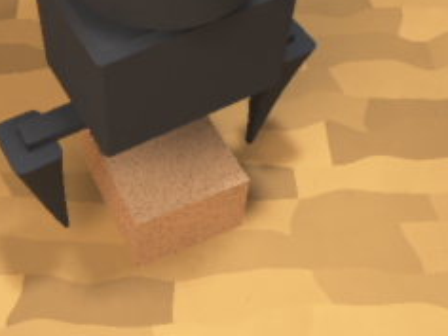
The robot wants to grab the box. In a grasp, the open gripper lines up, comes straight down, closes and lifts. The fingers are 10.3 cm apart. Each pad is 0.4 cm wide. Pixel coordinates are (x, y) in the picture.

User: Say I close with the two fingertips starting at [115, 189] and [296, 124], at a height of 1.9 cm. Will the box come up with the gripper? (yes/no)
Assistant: no
